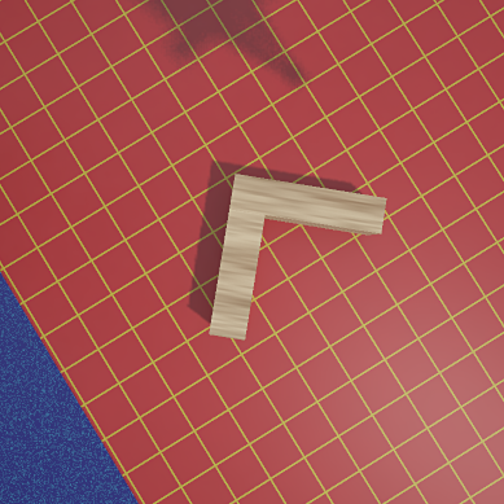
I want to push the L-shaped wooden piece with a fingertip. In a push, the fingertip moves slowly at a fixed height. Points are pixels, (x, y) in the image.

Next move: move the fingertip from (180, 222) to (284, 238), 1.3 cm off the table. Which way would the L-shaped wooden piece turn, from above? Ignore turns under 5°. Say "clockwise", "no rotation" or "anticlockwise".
no rotation
